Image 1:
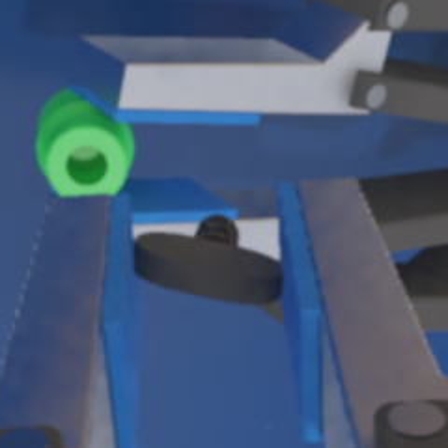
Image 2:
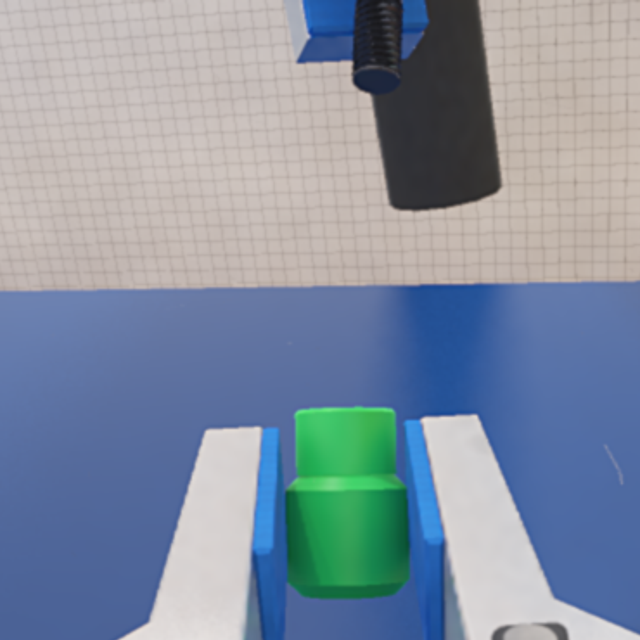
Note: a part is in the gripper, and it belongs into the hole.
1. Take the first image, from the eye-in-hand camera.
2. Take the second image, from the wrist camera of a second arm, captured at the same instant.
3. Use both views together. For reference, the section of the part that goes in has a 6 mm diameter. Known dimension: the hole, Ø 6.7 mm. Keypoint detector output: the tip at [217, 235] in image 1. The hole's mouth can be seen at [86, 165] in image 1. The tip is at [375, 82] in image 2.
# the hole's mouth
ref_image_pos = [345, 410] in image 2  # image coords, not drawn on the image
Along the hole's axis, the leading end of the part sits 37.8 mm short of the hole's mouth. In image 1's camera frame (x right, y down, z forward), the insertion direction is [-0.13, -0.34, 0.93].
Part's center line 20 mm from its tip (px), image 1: [205, 275]
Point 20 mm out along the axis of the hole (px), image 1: [90, 204]
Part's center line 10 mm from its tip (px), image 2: [379, 7]
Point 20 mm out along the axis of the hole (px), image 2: [342, 259]
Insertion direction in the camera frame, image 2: [0.02, 1.00, -0.02]
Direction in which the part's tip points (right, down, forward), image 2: [-0.04, 0.97, -0.24]
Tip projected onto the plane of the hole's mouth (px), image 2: [382, 401]
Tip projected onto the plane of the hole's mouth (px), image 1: [188, 156]
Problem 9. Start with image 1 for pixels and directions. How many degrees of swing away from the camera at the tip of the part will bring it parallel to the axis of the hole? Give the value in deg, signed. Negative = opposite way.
-8
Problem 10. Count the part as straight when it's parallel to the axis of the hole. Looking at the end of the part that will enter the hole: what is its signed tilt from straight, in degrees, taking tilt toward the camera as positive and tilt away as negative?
-8°
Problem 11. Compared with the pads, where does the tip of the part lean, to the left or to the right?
Right
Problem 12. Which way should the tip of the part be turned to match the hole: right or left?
Left
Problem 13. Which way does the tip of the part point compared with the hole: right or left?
Right
